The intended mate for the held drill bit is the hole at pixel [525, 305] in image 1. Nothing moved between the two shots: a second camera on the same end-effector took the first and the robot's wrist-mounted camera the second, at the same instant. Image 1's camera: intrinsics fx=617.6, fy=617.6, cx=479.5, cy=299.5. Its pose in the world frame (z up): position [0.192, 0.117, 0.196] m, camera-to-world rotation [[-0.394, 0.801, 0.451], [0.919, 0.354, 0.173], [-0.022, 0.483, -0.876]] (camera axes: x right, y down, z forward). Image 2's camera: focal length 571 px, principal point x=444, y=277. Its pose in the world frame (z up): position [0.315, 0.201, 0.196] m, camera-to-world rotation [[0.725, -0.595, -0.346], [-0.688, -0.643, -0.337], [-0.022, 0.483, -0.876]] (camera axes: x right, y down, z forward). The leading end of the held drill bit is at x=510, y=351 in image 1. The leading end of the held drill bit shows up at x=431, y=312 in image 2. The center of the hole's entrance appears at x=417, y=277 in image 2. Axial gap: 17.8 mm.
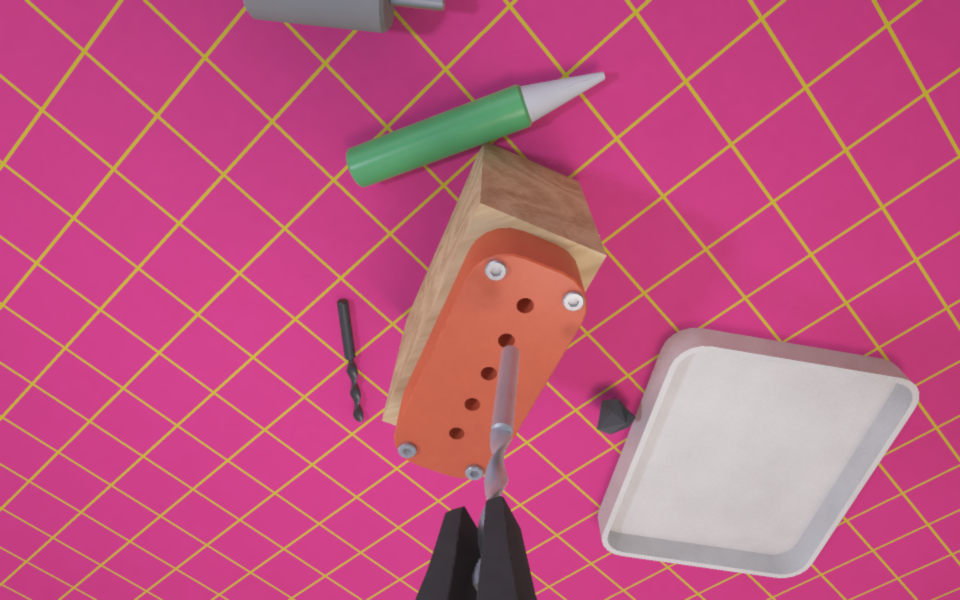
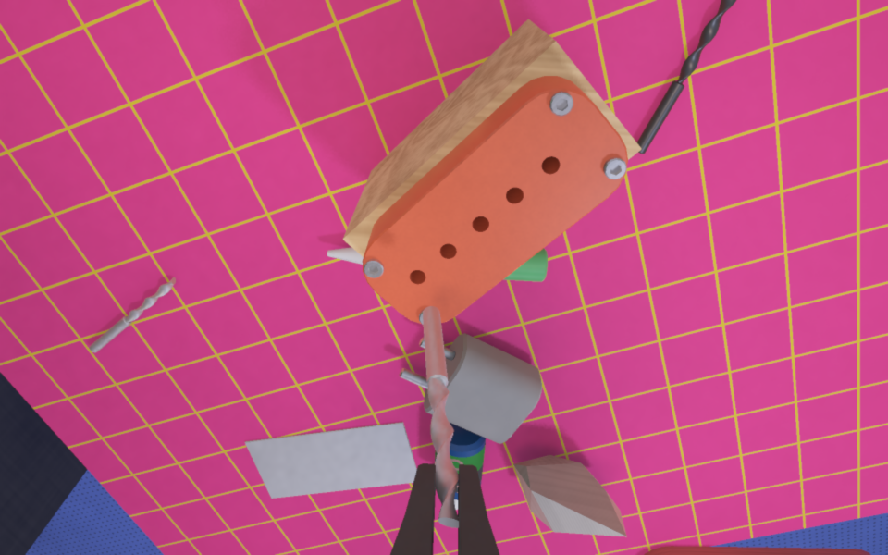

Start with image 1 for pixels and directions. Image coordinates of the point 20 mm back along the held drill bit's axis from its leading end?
x=504, y=410
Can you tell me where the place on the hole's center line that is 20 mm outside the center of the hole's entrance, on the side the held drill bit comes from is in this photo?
x=529, y=350
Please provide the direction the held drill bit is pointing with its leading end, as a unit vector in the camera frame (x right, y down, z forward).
[0.11, -0.51, 0.86]
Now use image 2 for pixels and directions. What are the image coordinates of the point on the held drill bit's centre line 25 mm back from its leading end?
x=437, y=379
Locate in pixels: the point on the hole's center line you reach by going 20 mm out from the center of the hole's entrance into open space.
x=412, y=317
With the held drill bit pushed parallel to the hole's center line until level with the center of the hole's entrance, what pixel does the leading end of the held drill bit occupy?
x=433, y=276
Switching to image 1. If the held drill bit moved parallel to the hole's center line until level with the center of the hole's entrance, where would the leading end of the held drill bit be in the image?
x=509, y=312
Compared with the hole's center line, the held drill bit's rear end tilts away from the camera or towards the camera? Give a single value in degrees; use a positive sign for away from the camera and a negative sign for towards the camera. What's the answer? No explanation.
1
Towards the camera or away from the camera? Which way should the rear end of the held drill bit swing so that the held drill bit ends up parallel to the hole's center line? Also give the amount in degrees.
1° towards
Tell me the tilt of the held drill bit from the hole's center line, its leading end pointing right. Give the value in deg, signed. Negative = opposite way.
5
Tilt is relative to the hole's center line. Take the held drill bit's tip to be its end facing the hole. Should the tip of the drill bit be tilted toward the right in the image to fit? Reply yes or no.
no
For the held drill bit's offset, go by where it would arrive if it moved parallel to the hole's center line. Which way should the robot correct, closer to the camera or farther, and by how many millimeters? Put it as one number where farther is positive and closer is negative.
-1.5 mm
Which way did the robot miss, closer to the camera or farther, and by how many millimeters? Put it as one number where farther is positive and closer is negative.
+1.5 mm
